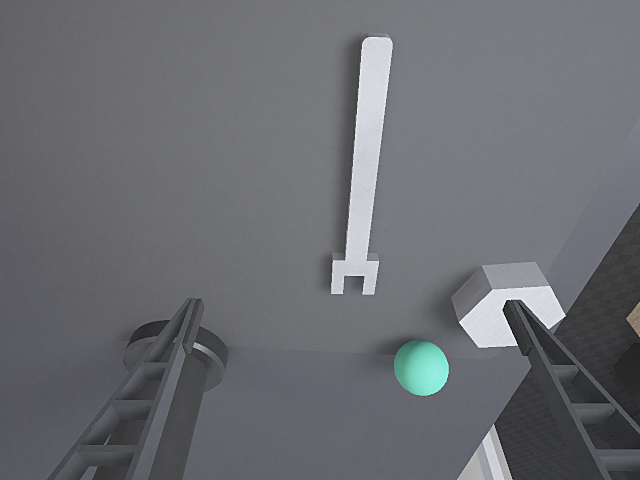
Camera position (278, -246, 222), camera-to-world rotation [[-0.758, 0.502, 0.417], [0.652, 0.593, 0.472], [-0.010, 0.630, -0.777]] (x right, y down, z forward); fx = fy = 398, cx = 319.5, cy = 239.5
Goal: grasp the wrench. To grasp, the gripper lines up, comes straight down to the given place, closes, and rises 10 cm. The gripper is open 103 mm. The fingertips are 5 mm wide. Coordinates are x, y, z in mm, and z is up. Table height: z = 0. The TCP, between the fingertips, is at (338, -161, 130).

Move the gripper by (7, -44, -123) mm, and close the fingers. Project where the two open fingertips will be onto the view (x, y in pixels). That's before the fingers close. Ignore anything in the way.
(185, 93) and (376, 93)

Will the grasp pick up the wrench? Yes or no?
No

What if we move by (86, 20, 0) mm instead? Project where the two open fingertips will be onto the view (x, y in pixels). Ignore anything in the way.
(119, 407) and (344, 409)

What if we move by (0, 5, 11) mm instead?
(208, 337) and (522, 339)

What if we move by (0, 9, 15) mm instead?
(213, 352) and (531, 354)

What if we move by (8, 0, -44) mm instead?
(215, 235) and (450, 235)

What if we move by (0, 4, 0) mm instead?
(212, 309) and (508, 310)

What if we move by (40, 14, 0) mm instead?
(167, 364) and (423, 365)

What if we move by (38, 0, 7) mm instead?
(134, 362) and (412, 364)
